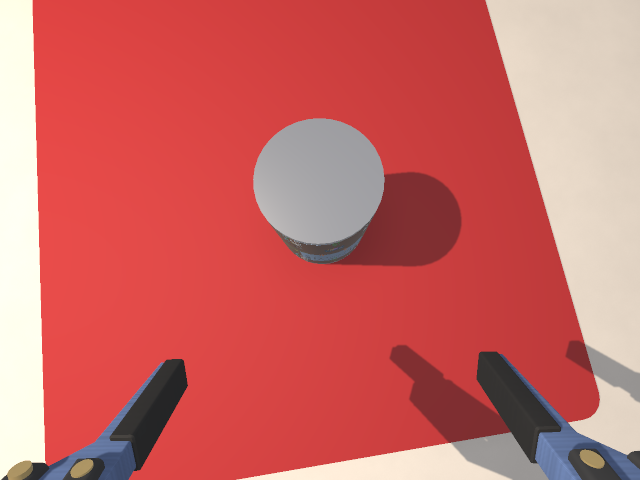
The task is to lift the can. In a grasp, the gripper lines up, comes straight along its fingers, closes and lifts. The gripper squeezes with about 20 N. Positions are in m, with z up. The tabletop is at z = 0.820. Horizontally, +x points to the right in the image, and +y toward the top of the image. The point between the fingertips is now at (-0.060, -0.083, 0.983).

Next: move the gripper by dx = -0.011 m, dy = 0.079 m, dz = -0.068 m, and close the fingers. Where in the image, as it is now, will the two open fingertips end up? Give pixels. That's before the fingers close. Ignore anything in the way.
(222, 211) and (401, 205)

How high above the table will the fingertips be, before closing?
0.095 m

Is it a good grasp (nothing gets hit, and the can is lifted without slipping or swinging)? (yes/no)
yes
